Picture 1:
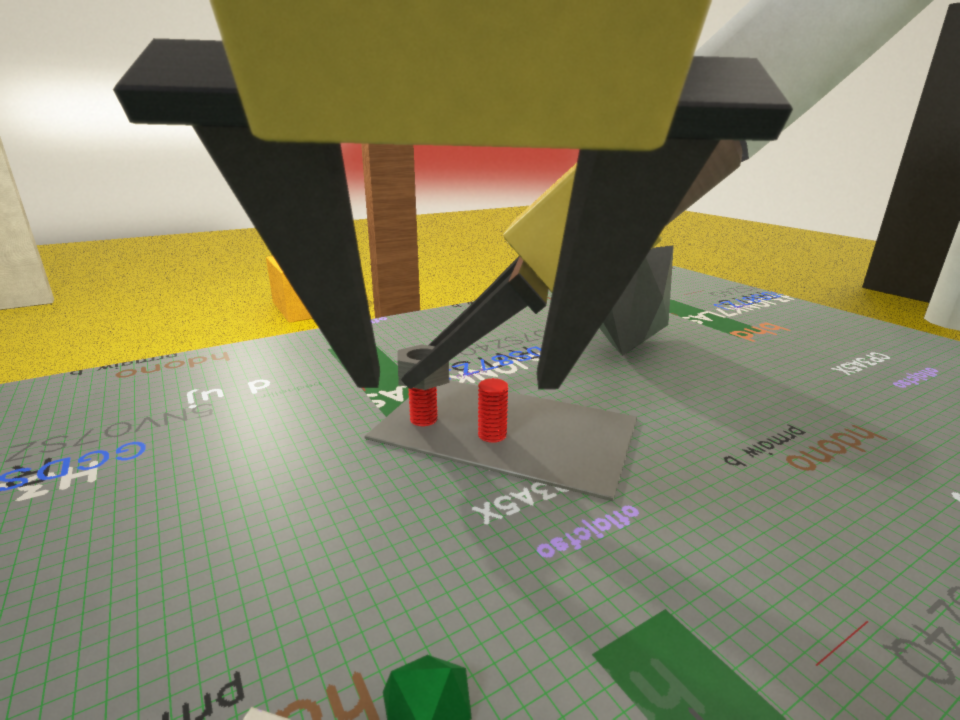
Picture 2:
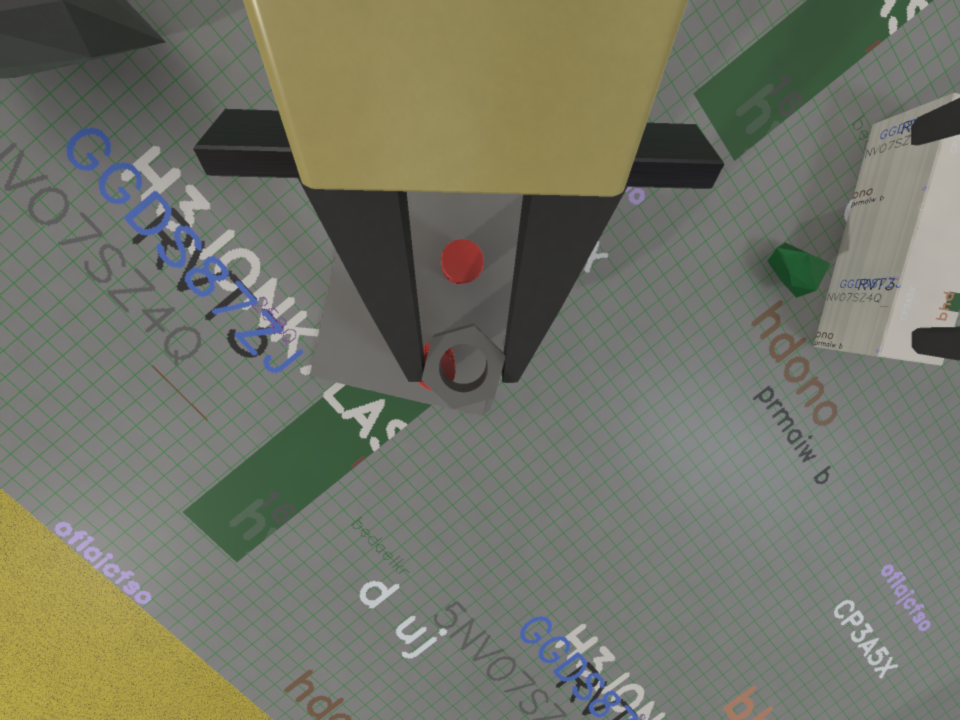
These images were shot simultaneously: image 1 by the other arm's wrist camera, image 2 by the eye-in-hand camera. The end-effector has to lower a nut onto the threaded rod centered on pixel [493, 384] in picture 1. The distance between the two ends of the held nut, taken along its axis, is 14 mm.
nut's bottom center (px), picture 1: [423, 378]
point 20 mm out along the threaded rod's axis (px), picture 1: [493, 348]
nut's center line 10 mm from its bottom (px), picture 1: [423, 360]
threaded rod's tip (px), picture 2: [462, 260]
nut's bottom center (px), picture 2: [463, 361]
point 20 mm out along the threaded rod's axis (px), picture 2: [465, 256]
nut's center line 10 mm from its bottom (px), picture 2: [463, 366]
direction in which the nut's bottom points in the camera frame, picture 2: [-0.04, -0.16, 0.99]
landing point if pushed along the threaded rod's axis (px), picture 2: [463, 361]
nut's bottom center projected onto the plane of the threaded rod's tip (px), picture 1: [423, 379]

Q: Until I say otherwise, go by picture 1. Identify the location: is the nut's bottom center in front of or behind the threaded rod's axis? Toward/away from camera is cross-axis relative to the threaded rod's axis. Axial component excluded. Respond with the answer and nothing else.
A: behind

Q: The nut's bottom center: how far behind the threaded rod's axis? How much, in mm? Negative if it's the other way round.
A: 6

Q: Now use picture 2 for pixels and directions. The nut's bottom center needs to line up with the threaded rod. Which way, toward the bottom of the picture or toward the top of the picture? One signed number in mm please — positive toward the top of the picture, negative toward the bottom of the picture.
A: 37
